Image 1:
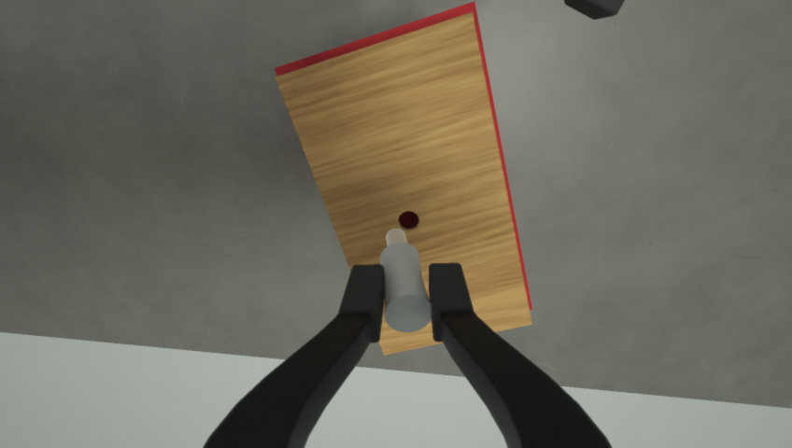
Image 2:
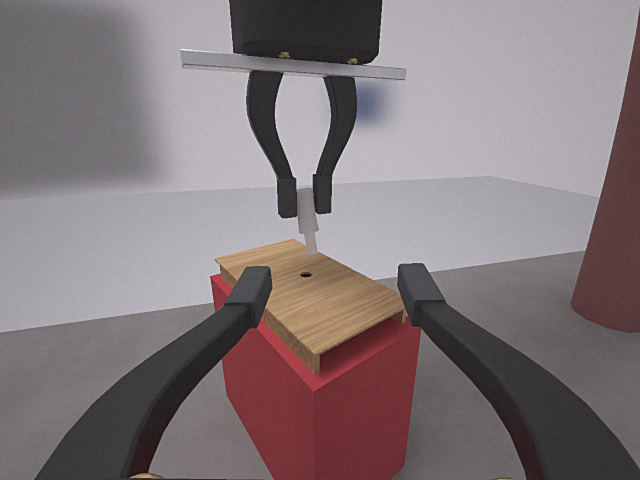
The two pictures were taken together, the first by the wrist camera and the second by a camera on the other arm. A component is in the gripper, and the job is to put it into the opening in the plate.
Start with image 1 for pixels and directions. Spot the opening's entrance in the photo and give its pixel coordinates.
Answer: (408, 220)
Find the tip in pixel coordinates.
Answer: (395, 236)
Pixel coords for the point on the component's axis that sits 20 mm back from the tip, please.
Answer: (401, 267)
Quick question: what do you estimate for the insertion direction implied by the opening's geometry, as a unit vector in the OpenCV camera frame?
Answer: [0.03, -0.40, 0.92]
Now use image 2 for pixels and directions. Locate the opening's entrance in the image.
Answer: (306, 274)
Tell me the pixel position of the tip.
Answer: (312, 253)
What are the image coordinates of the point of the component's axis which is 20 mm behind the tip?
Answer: (307, 223)
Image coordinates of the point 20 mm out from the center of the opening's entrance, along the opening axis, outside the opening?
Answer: (305, 246)
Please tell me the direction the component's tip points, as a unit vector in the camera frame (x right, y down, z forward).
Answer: [0.14, 0.95, 0.30]
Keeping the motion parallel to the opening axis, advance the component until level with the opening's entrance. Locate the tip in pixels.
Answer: (312, 273)
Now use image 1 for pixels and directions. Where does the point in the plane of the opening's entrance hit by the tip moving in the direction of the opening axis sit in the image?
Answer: (397, 220)
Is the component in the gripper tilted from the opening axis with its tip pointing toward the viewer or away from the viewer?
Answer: Toward
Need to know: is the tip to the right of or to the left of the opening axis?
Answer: Left
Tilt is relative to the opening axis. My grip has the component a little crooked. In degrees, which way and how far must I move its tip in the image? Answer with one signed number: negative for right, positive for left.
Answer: -6.8°
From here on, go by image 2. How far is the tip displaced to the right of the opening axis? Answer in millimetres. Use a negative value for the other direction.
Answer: 4.4
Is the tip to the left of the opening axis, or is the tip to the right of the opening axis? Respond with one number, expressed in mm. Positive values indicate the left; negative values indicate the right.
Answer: -4.4
